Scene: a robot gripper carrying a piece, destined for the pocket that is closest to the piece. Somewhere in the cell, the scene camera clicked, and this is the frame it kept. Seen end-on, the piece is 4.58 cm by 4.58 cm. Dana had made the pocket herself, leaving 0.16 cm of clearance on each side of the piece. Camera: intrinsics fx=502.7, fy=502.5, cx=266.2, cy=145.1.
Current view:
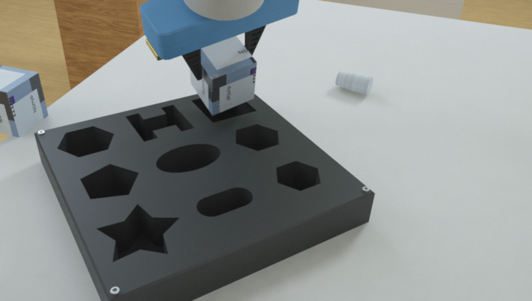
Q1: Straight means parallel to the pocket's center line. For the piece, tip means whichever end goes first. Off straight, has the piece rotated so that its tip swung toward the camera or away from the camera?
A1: Away from the camera
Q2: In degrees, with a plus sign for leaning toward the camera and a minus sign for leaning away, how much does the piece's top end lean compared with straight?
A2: +21°
